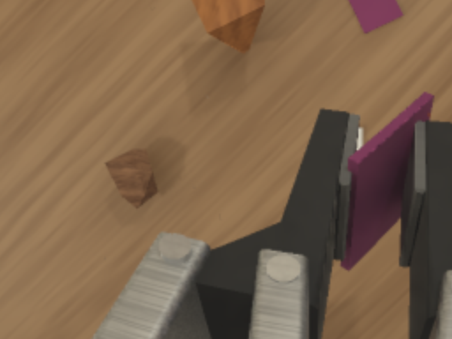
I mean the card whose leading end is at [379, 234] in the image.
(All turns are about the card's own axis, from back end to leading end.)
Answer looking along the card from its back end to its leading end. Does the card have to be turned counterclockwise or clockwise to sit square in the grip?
Counterclockwise
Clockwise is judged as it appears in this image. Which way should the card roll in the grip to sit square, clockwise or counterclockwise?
Counterclockwise
